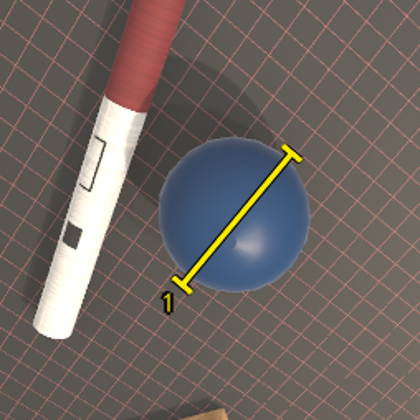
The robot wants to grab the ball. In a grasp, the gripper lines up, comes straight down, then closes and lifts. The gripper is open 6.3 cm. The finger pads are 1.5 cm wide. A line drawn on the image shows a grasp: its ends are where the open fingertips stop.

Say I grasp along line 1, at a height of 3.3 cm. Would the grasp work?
Yes
